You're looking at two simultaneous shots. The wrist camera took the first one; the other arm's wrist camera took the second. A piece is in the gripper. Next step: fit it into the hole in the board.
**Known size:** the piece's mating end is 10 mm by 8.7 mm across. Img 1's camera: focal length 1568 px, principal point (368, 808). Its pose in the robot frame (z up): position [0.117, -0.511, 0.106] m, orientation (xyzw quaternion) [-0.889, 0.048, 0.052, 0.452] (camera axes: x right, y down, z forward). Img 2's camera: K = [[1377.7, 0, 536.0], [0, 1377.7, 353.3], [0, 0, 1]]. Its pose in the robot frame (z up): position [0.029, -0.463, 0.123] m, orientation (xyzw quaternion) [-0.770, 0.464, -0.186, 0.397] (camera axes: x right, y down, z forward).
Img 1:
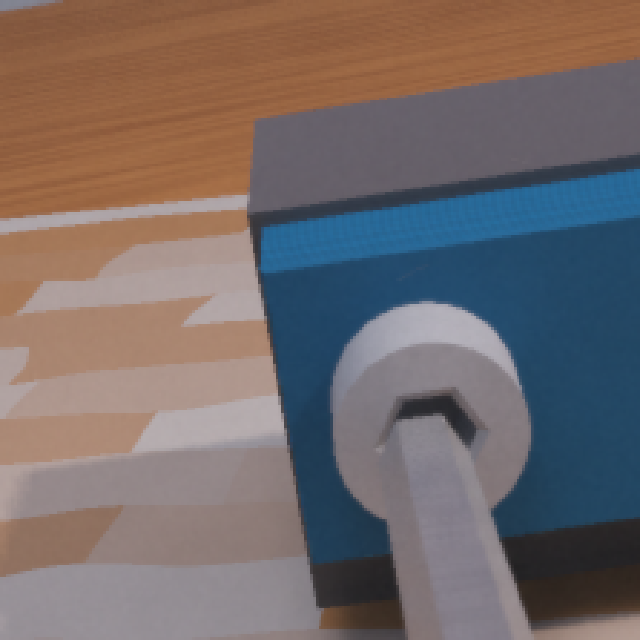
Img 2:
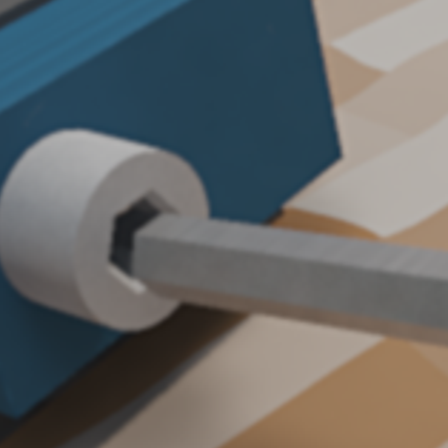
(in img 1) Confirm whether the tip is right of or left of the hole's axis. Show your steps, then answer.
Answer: Tip at (422, 454), hole at (432, 439)
Gap along the axis ≈ 3.1 mm
Pushed straight in, it lands at (420, 443)
Its miss has a component of 12.1 px left
Scale that way ≈ 9.02 px/mm
Offset = 12.1 / 9.02 = 1.3 mm
Answer: Left

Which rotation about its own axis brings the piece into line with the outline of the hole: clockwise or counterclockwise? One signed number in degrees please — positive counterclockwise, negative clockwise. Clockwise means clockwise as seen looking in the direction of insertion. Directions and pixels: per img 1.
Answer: 1

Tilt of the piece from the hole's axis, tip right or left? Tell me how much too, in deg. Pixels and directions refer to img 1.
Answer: 2 deg left

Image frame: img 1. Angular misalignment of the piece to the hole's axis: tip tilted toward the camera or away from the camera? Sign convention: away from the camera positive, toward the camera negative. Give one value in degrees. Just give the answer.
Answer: 7
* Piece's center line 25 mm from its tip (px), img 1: (441, 530)
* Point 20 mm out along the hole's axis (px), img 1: (446, 518)
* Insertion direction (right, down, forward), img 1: [-0.04, -0.59, 0.81]
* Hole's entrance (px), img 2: (145, 241)
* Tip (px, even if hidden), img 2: (157, 254)
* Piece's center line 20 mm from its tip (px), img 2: (286, 274)
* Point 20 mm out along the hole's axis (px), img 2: (275, 280)
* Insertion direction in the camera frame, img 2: [-0.86, -0.25, 0.44]
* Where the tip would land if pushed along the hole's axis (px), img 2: (138, 249)

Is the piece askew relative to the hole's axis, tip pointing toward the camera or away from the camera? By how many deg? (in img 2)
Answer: 4 deg away

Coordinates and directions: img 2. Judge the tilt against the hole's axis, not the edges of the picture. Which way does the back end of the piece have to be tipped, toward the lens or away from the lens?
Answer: Away from the lens
